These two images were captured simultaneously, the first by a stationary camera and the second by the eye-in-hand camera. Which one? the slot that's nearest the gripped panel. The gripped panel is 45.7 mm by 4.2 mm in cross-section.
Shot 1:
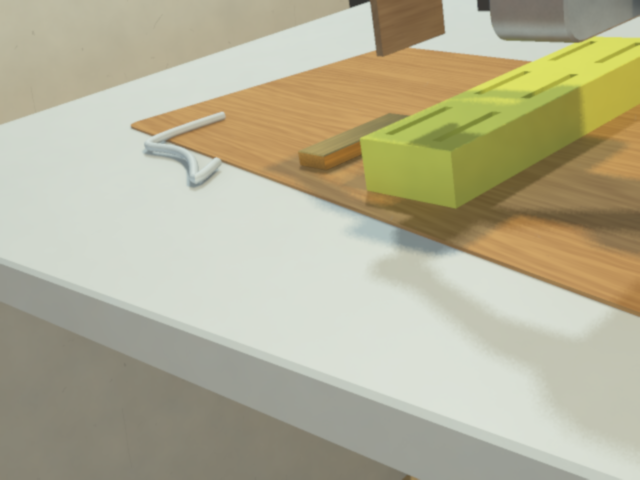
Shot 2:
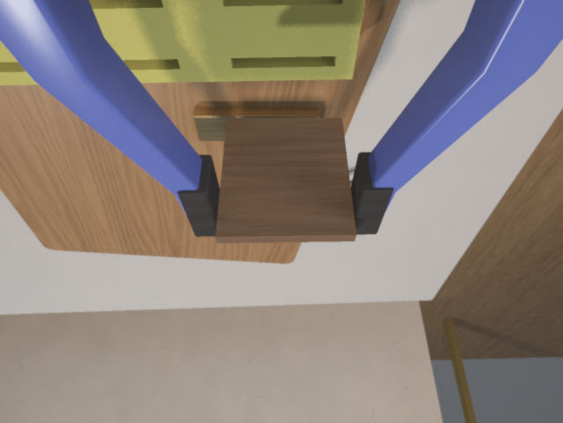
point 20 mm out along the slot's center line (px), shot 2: x=283, y=92
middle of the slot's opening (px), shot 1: x=419, y=120
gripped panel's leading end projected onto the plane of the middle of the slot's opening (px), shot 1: x=420, y=120
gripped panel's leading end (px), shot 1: x=412, y=44
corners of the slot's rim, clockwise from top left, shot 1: x=384, y=134, x=445, y=106, x=453, y=107, x=392, y=135
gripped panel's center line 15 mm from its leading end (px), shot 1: x=408, y=13
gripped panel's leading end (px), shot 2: x=284, y=122
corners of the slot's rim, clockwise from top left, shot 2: x=230, y=58, x=336, y=56, x=335, y=66, x=232, y=68
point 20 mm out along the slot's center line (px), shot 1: x=415, y=80
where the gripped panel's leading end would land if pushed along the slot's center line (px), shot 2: x=283, y=61
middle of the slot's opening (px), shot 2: x=283, y=62
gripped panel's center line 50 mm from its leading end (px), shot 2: x=285, y=231
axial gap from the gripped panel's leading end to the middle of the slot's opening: 37 mm
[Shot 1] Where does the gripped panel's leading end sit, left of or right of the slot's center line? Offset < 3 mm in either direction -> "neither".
neither
